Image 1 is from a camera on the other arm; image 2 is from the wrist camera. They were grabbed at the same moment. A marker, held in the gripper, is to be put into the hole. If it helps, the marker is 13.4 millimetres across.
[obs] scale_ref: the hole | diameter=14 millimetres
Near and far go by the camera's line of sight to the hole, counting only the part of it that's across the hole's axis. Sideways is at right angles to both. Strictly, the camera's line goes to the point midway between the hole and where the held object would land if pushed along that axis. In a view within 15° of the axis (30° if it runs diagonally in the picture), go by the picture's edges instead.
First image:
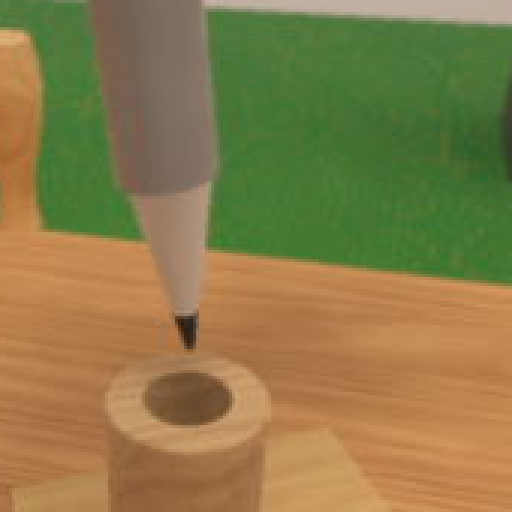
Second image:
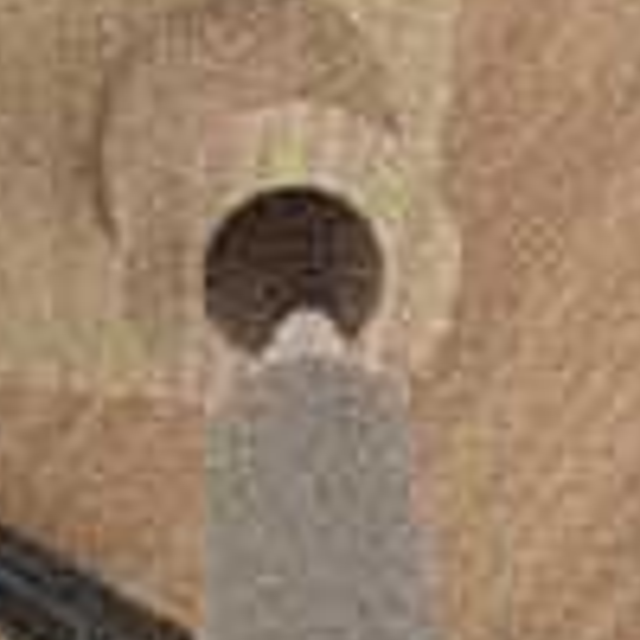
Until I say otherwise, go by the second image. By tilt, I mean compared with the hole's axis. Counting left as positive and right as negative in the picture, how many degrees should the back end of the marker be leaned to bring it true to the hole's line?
-7°

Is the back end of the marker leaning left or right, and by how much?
Left, 7°

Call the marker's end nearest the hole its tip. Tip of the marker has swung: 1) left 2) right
2

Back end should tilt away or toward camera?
toward

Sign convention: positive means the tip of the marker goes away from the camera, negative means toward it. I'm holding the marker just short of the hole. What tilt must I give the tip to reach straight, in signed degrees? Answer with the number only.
4

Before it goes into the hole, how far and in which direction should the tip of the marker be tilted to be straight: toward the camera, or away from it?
4° away from the camera
